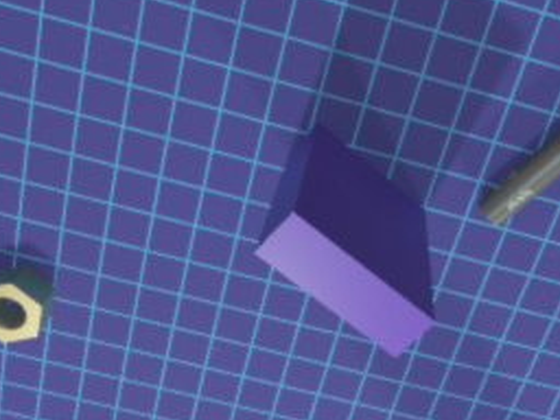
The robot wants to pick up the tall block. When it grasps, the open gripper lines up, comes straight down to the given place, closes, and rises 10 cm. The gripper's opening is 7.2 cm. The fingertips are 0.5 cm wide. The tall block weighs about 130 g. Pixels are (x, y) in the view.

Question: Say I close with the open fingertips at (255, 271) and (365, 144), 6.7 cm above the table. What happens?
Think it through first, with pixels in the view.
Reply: Way in: clear.
The fingers overlap it by 2.5 cm from their tips.
Width at the pads: 2.2 cm
Once gripped, the pads press on it head-on.
Weight: about 130 g
Center of mass: (353, 227), 2.5 cm horizontally from the middle of where it's gripped
The pads can hold that.
Answer: It's held firmly, and lifts cleanly.
